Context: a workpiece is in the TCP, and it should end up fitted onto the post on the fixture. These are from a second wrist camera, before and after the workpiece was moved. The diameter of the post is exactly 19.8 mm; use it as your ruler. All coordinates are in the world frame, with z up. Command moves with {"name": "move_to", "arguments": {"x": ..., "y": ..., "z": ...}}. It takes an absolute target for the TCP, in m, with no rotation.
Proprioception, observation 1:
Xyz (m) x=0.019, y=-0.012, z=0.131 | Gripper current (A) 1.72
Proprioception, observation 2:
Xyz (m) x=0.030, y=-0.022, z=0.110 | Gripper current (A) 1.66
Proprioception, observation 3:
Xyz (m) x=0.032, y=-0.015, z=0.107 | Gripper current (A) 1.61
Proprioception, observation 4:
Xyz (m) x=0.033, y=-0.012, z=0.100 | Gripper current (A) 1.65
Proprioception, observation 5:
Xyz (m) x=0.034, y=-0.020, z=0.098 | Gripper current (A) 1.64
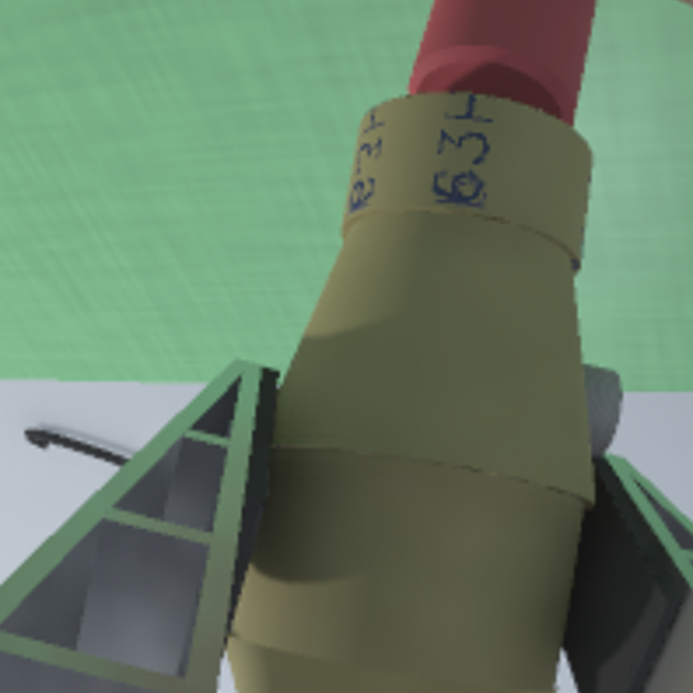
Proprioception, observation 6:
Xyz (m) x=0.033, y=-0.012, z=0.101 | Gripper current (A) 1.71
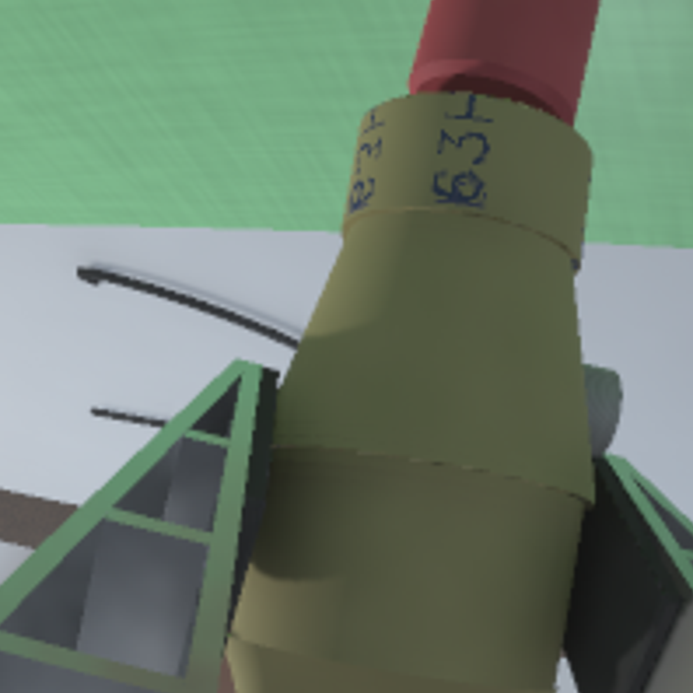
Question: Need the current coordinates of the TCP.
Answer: x=0.033, y=-0.012, z=0.101
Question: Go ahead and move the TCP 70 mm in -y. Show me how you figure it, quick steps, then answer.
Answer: Now at x=0.033, y=-0.012, z=0.101
Move by x=0.000, y=-0.070, z=0.000
x: 0.033 + 0.000 = 0.033
y: -0.012 - 0.070 = -0.082
z: 0.101 + 0.000 = 0.101
So: {"name": "move_to", "arguments": {"x": 0.033, "y": -0.082, "z": 0.101}}
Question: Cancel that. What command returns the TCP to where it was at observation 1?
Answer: {"name": "move_to", "arguments": {"x": 0.019, "y": -0.012, "z": 0.131}}
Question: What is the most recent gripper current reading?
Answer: 1.71 A
